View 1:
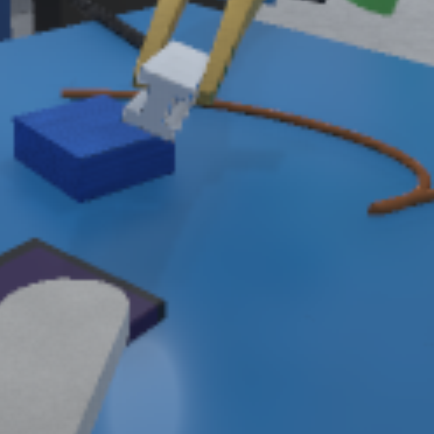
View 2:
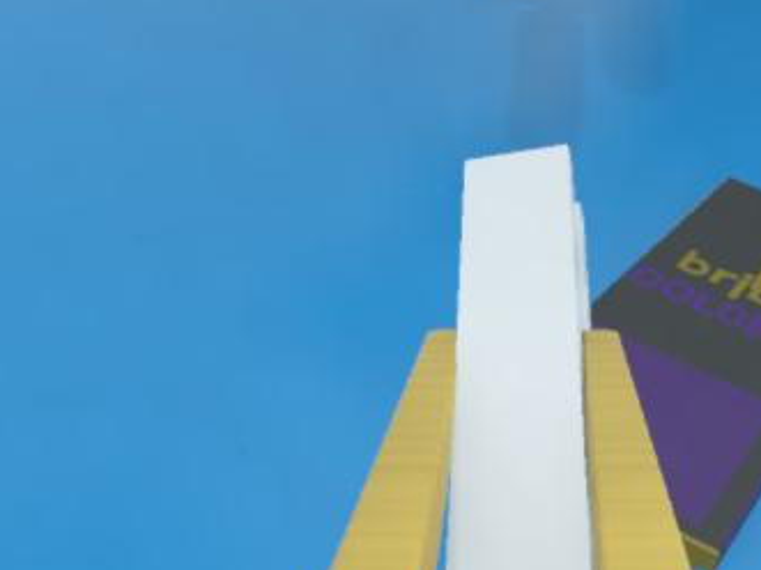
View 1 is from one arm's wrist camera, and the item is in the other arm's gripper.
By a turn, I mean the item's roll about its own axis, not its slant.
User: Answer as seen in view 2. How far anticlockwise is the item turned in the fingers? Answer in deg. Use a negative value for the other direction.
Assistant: 10

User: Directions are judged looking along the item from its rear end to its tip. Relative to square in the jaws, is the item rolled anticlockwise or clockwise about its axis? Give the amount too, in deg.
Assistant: 10° anticlockwise

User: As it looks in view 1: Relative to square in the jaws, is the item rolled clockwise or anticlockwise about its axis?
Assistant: Clockwise
